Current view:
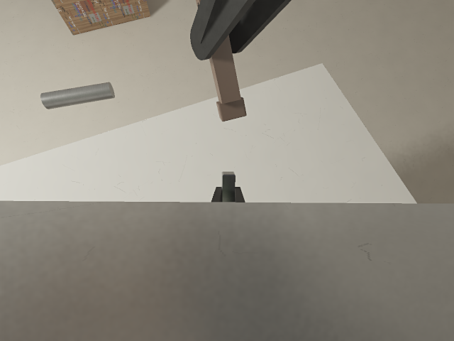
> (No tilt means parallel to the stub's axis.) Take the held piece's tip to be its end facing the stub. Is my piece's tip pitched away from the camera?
Yes.

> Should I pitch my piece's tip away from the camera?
No.

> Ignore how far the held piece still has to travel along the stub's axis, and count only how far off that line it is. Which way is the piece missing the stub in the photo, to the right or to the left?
It's missing it to the right.

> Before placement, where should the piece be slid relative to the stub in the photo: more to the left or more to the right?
It should be slid more to the left.

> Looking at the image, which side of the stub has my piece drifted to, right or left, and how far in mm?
Right, 2 mm

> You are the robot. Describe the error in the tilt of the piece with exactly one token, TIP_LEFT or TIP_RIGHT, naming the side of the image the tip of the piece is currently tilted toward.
TIP_RIGHT
